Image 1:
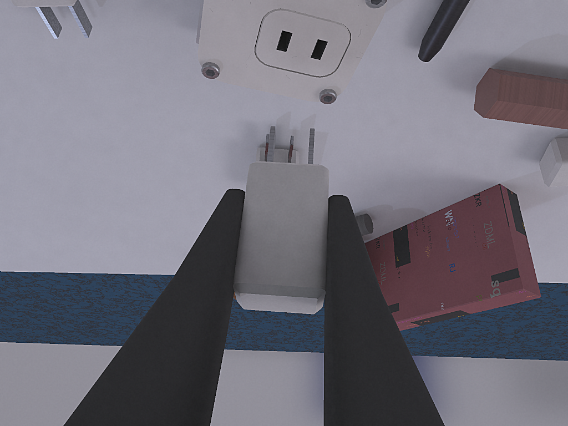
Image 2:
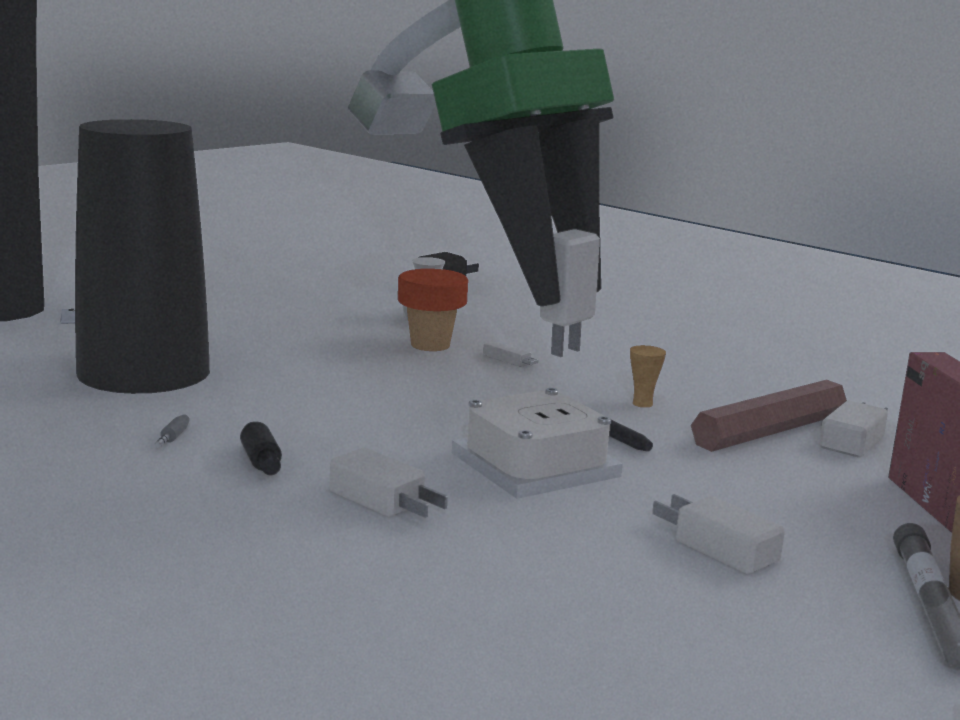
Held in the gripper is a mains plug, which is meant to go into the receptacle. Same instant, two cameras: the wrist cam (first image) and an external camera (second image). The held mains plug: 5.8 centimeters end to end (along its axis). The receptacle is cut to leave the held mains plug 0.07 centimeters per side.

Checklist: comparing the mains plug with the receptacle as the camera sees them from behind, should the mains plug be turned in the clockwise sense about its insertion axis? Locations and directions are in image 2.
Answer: Yes
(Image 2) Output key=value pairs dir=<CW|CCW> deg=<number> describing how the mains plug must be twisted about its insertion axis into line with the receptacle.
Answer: dir=CW deg=15
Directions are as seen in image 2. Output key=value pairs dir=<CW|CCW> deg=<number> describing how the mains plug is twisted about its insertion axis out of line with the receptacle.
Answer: dir=CCW deg=15
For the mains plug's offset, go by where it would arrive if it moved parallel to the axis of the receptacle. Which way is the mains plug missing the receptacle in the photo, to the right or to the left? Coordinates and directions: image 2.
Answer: It's missing it to the right.
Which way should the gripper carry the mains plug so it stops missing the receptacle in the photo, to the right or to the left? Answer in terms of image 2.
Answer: It should carry it to the left.
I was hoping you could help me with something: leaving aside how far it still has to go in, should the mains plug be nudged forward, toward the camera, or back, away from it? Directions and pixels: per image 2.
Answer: back
